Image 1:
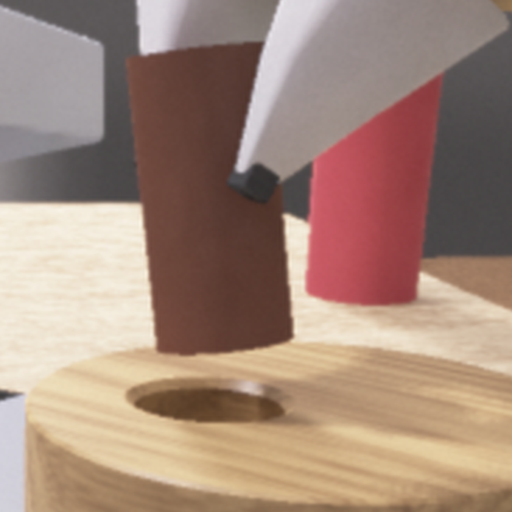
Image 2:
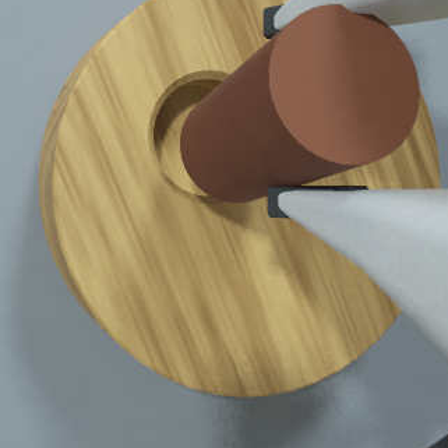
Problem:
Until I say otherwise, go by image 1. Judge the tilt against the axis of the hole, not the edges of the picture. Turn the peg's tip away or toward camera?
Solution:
away
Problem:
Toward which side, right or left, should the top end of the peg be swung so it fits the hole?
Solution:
right
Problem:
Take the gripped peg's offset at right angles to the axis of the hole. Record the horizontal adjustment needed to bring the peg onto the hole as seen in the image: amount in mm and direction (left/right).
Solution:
2.4 mm left
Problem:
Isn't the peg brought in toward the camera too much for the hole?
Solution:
Yes
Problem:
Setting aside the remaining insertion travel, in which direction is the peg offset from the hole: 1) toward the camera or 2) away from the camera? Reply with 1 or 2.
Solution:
1
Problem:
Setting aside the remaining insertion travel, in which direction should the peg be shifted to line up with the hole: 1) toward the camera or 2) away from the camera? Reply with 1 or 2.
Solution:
2
